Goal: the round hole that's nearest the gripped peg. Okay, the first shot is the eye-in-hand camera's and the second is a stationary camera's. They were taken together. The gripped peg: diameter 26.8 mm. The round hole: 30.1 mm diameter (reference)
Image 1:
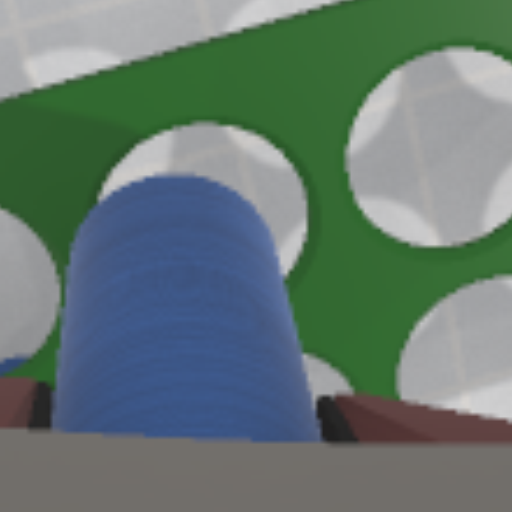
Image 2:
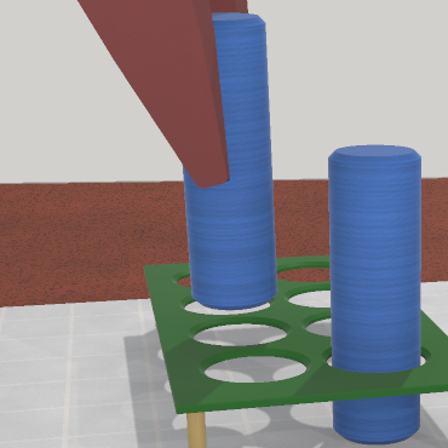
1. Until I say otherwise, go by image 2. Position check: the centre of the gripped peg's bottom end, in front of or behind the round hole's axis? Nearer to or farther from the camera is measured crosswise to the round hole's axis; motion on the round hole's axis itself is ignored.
In front
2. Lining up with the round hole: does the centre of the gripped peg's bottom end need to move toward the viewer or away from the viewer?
Away
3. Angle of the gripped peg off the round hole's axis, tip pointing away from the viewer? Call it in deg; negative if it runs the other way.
3.0
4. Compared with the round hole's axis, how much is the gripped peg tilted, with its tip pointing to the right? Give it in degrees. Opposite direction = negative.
0.8
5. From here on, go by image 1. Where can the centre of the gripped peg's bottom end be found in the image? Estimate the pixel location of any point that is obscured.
(173, 264)
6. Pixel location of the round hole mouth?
(203, 229)
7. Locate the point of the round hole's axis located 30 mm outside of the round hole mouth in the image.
(229, 330)
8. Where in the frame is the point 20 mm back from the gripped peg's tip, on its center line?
(177, 336)
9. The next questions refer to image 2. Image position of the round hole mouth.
(240, 330)
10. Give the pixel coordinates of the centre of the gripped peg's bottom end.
(235, 298)
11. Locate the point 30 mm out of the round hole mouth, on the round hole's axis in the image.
(236, 238)
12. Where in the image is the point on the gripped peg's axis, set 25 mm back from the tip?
(230, 221)
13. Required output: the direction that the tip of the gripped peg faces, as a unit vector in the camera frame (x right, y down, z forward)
[0.01, 0.93, 0.36]
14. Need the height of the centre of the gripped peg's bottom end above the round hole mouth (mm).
11.9
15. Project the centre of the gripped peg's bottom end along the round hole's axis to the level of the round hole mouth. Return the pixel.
(236, 335)
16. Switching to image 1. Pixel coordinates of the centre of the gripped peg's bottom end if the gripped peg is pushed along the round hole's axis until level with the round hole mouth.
(166, 228)
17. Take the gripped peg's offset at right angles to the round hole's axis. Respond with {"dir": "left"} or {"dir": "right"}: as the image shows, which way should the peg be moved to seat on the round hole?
{"dir": "right"}
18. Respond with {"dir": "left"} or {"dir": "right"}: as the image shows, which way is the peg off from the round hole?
{"dir": "left"}
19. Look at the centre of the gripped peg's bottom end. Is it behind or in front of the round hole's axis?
In front
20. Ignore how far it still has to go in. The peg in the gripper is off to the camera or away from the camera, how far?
To the camera, 1.4 mm.
